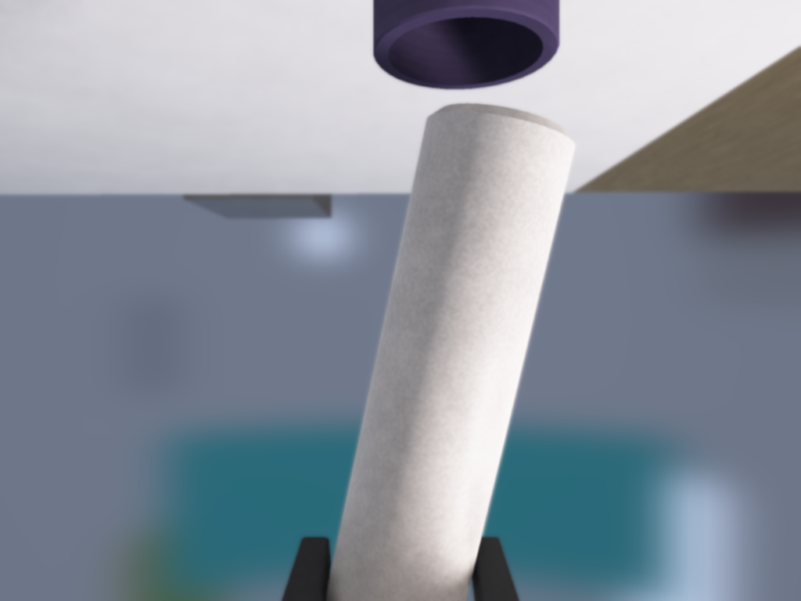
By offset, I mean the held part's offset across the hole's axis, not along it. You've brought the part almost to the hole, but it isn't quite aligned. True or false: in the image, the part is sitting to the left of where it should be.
False
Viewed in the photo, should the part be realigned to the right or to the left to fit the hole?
Left
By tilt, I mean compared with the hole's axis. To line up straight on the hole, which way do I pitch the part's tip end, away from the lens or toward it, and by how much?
Away from the lens, 3.7°
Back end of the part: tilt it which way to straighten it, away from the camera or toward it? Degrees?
Toward the camera, 3.7°
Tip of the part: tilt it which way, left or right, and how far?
12.7° to the left
